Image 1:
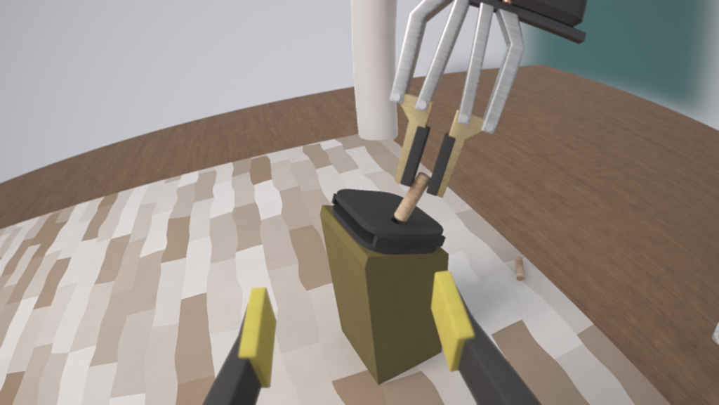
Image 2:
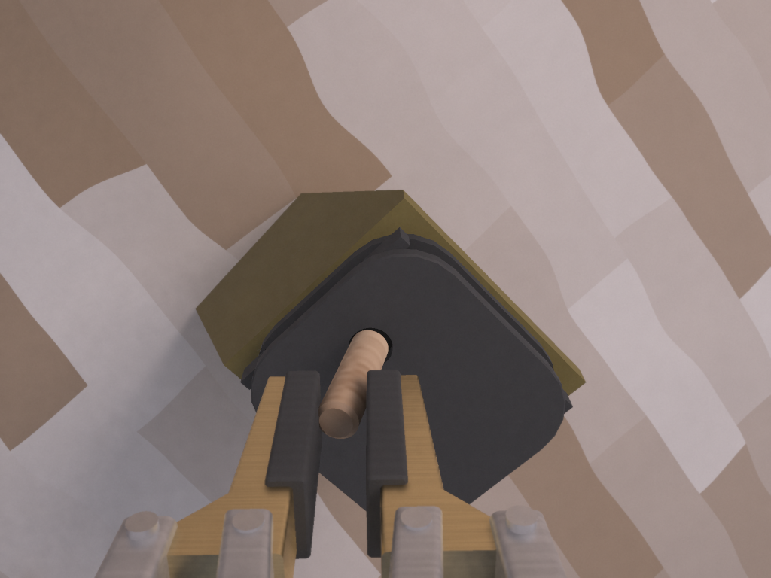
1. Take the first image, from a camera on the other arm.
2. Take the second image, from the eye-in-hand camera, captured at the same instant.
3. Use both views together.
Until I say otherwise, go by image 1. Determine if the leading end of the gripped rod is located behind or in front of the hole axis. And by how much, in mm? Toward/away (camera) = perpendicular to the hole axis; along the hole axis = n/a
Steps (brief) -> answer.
Image 1: tip at (399, 218), hole at (399, 221)
Image 2: tip at (370, 345), hole at (370, 348)
Let g be the gap along the axis, d the offset away from image 1's camera, and s the offset to the right in image 1
s ≈ -0.2 mm
In image 1 it looks 1.6 mm out along the axis: 0.94 g + 0.35 d = 1.6
In image 2 it looks -0.7 mm out along the axis: 0.46 g + 0.89 d + 0.06 s = -0.7
Solving: g = 2.5 mm, d = -2.0 mm
Final answer: 2.0 mm in front
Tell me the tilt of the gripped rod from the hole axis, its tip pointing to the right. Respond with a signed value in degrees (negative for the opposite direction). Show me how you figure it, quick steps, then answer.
Tip at (399, 218)
30 mm back along its center line: (424, 177)
If it were straight, that would be at (414, 173)
The difference has a component of 10.8 px to the right
At about 1.69 px/mm, that's 10.8 / 1.69 = 6.4 mm
Its back end leans asin(6.4 / 30) = 12° that way, so its tip points to the left
Final answer: -12
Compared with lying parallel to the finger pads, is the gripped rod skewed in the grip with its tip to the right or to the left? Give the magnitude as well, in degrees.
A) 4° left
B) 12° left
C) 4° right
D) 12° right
B
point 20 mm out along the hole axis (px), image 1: (408, 191)
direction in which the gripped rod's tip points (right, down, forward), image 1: [-0.46, 0.83, 0.33]
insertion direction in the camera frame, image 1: [-0.26, 0.91, 0.33]
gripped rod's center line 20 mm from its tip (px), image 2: (350, 391)
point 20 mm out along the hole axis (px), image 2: (370, 392)
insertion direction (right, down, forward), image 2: [-0.02, -0.39, 0.92]
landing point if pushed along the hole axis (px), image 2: (370, 340)
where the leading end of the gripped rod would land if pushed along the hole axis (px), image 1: (398, 222)
